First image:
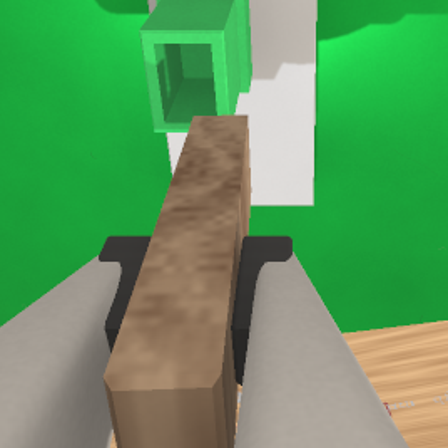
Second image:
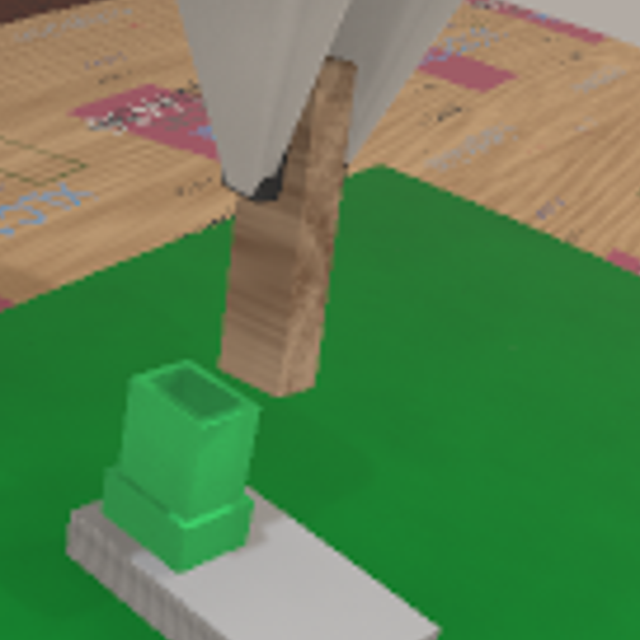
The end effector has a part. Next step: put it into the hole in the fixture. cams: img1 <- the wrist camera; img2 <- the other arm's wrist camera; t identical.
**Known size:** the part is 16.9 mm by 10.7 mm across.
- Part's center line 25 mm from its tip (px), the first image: (212, 215)
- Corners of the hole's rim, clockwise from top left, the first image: (153, 43), (211, 43), (217, 123), (164, 123)
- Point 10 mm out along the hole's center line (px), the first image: (178, 107)
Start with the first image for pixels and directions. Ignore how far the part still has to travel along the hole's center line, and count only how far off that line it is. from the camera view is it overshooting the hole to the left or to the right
to the right
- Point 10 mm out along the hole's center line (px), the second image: (202, 349)
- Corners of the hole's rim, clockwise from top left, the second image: (147, 378), (187, 365), (243, 403), (204, 416)
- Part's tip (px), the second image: (265, 380)
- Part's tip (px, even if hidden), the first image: (223, 152)
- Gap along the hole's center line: 0.67 cm
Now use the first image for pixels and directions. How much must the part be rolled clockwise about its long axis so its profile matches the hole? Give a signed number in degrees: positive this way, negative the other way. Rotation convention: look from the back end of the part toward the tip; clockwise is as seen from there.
0
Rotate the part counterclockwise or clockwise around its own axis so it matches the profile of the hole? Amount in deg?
0 degrees
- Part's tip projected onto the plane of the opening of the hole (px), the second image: (260, 408)
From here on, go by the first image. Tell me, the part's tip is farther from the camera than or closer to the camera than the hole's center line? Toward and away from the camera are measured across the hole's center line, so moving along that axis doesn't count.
Farther
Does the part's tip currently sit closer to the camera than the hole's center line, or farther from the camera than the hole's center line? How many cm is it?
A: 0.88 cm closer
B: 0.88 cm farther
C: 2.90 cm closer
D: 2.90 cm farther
B
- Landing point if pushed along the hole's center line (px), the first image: (227, 136)
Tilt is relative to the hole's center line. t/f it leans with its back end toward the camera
true
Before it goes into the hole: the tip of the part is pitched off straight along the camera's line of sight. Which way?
Away from the lens
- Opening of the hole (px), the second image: (195, 390)
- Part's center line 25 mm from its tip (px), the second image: (279, 266)
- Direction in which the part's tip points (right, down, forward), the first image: [-0.05, -0.42, 0.91]
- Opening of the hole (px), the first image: (186, 85)
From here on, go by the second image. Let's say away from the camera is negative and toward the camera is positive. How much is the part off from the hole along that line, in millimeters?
+2.3 mm
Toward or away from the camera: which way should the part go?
Away from the camera
